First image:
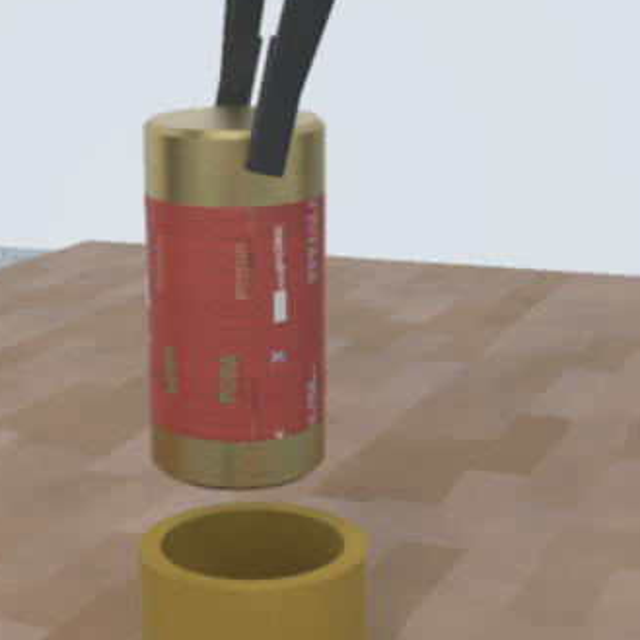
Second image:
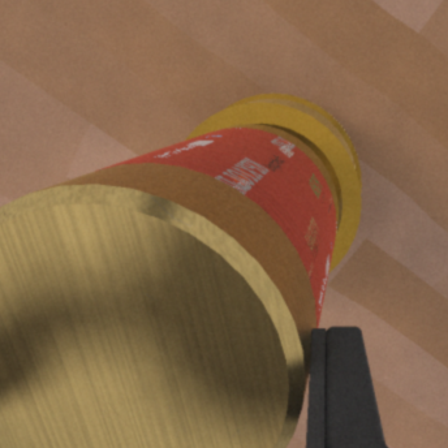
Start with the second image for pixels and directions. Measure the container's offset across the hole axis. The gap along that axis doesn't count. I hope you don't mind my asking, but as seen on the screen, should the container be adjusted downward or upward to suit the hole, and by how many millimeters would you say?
Downward, 4 mm

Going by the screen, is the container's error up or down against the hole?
The error is up on the screen.

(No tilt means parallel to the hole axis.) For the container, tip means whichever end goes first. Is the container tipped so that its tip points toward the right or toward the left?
Its tip points toward the right.

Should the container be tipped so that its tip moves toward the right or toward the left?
Its tip should move toward the left.
